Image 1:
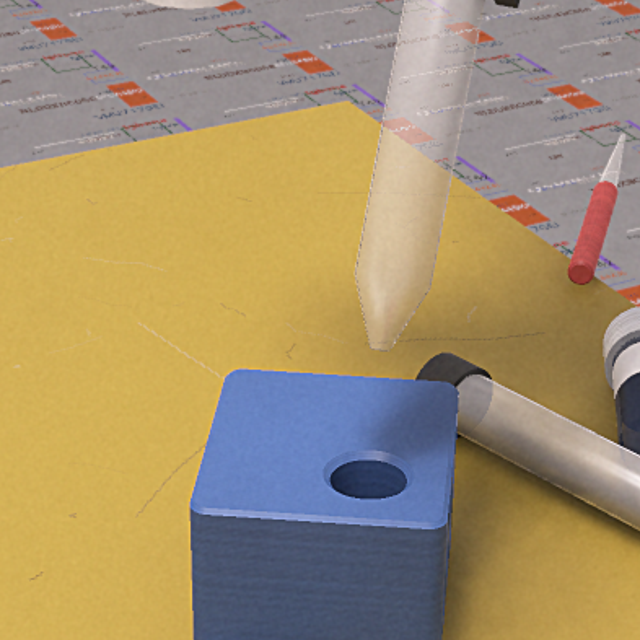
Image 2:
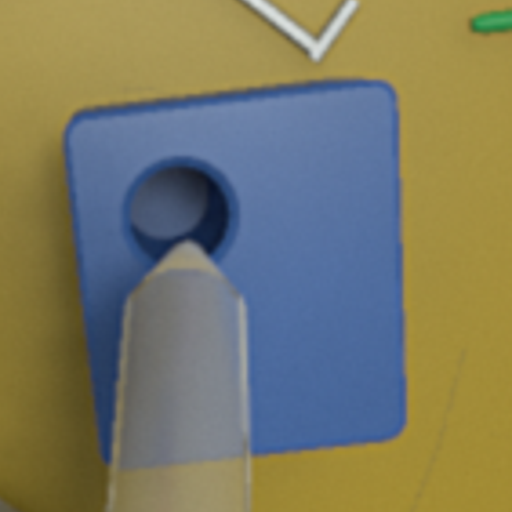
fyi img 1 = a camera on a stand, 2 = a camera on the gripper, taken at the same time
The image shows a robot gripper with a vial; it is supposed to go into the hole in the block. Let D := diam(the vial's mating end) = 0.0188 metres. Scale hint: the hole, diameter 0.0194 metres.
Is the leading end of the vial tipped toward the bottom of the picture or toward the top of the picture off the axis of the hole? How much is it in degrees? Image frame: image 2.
Up, 27 deg

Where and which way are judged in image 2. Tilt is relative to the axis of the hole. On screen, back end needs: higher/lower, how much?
Higher, 27°

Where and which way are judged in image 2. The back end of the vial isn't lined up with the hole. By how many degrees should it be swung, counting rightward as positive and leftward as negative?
+4°

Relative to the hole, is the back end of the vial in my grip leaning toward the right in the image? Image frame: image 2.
No

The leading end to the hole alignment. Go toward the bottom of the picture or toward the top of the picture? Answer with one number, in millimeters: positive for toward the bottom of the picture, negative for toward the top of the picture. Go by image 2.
-2.0

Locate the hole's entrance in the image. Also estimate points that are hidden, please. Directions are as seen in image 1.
(368, 474)

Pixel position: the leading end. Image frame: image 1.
(379, 350)

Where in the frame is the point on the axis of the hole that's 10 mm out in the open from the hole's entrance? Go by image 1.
(369, 440)

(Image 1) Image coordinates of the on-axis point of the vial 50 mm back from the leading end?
(418, 144)

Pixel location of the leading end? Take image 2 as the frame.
(186, 254)

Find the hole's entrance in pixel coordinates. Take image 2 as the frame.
(180, 218)

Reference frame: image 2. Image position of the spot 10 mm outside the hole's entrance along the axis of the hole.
(184, 224)

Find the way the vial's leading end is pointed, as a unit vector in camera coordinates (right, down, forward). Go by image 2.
[0.07, -0.73, 0.68]

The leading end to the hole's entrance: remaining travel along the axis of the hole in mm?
34.7 mm

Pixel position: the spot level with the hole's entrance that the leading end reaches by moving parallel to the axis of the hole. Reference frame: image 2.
(172, 228)

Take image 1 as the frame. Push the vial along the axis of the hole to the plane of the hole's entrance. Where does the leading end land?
(375, 470)
